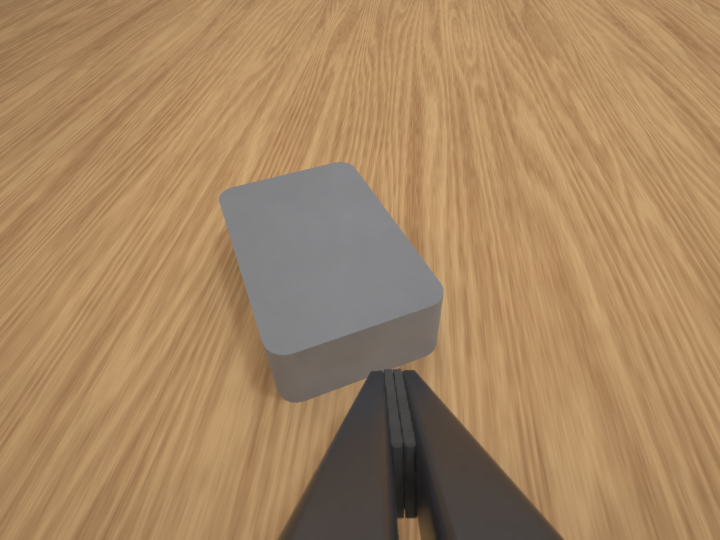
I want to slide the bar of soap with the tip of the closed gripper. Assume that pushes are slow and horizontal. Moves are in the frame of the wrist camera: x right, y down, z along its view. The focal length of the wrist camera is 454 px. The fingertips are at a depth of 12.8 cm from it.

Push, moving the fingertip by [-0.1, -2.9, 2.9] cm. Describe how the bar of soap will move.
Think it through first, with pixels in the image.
The push goes from [393, 395] to [383, 288].
In the image, it goes mostly up.
The center of mass is at [321, 263]. Projected to the push's height, it's at [319, 250].
The push's line passes right of the center of mass.
Pushing up, right of the center of mass, turns it counterclockwise.
Answer: It slides, and turns counterclockwise by about 10° (seen from above).

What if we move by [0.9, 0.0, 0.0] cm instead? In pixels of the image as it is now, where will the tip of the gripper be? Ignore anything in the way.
[426, 395]

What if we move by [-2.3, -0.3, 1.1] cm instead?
[314, 374]

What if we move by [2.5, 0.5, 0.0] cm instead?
[479, 413]

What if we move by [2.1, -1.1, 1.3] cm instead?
[456, 348]
